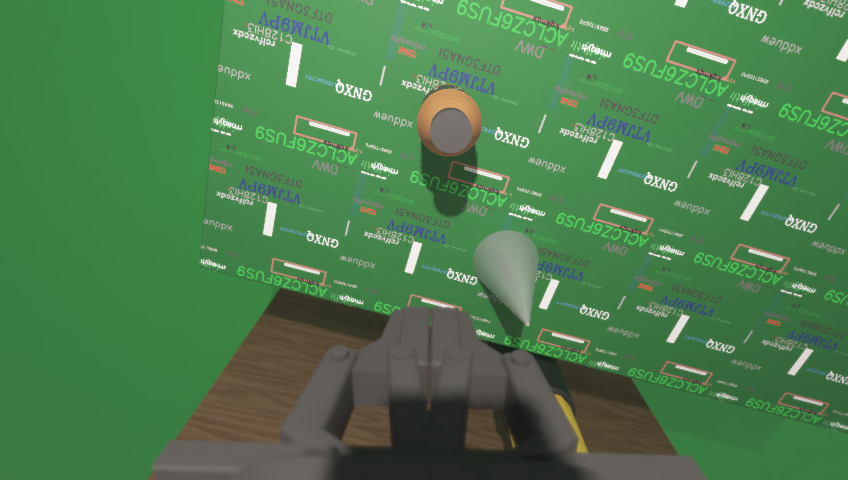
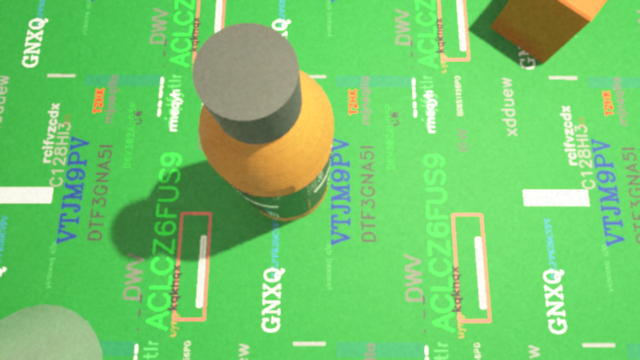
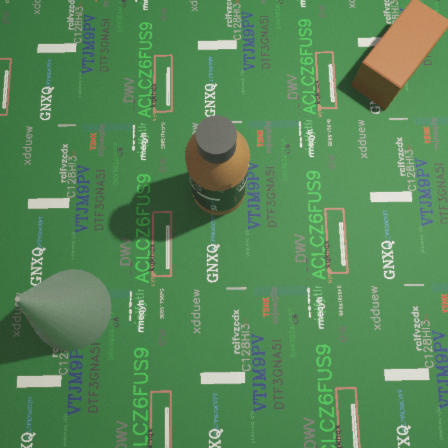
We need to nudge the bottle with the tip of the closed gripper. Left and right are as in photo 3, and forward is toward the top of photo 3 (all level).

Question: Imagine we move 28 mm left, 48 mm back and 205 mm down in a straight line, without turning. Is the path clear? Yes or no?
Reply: Yes
